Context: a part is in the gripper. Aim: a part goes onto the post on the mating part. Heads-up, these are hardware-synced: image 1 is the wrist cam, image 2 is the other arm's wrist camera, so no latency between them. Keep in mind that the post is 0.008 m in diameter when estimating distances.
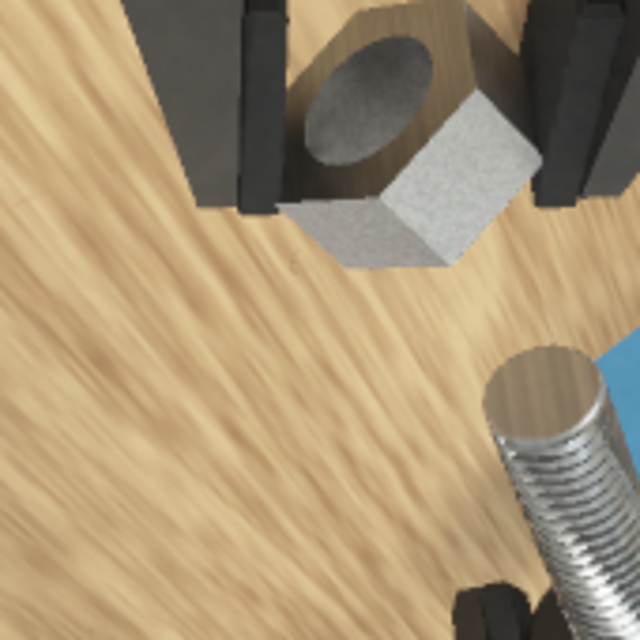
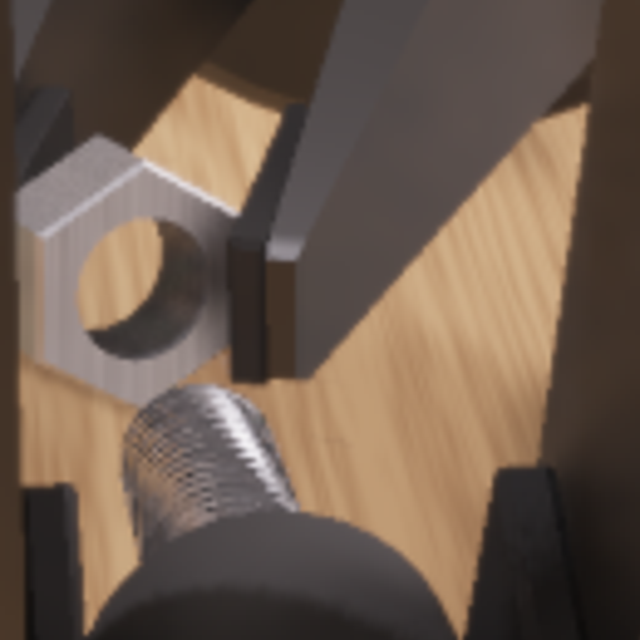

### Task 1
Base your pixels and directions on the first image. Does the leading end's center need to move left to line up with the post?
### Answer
No

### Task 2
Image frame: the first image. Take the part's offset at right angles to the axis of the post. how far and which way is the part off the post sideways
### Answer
1 mm left

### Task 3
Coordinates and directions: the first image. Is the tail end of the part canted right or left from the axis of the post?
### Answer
Left

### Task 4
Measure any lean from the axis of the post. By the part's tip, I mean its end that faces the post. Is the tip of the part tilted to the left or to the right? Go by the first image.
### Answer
The tip is tilted to the right.

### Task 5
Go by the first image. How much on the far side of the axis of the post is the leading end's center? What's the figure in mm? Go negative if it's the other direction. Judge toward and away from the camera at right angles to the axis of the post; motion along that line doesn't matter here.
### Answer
-2

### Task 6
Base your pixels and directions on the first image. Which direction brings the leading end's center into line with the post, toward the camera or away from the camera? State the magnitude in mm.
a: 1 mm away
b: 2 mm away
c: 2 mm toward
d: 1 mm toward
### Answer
b
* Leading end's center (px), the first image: x=439, y=171
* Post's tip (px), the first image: x=541, y=391
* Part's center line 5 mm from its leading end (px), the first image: x=387, y=118
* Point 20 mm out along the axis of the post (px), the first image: x=460, y=174
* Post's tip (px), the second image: x=196, y=456
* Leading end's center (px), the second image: x=143, y=290
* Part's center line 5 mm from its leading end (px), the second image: x=108, y=267
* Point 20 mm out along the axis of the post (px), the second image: x=159, y=338
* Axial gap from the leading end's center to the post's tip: 23 mm
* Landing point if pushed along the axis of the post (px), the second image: x=183, y=417
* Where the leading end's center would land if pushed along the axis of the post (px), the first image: x=534, y=419
